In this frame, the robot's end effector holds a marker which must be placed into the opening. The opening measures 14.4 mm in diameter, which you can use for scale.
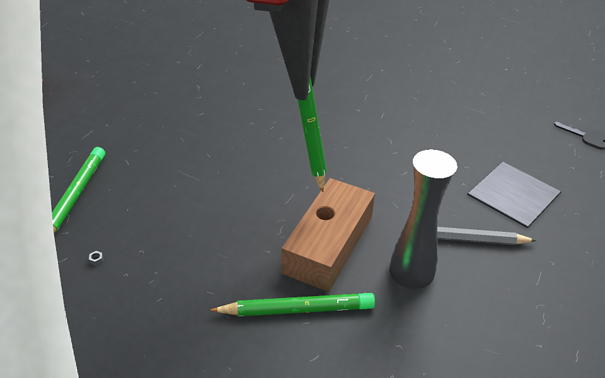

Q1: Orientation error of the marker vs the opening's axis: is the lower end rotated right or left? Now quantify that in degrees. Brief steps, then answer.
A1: Lower end at (322, 191)
50 mm back along its center line: (313, 138)
If it were straight, that would be at (325, 140)
The difference has a component of 13.0 px left
At about 1.39 px/mm, that's 13.0 / 1.39 = 9.4 mm
Its back end leans asin(9.4 / 50) = 11° that way, so its lower end points right
Answer: Right, 11 degrees
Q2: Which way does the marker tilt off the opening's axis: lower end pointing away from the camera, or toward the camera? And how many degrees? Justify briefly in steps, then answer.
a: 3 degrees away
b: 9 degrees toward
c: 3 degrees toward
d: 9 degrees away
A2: Lower end at (322, 191)
50 mm back along its center line: (313, 138)
If it were straight, that would be at (325, 140)
The difference has a component of 2.3 px away from the camera
At about 0.86 px/mm, that's 2.3 / 0.86 = 2.7 mm
Its back end leans asin(2.7 / 50) = 3° that way, so its lower end points toward the camera
Answer: c
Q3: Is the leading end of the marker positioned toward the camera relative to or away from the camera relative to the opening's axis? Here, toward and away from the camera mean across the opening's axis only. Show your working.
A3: Lower end at (322, 191), opening at (325, 212)
Gap along the axis ≈ 19.7 mm
Pushed straight in, it lands at (321, 209)
Its miss has a component of 2.7 px away from the camera
Scale that way ≈ 0.89 px/mm
Offset = 2.7 / 0.89 = 3.0 mm
Answer: Away
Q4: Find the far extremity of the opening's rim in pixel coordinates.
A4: (325, 206)
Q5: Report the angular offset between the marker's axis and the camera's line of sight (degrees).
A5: 51 degrees
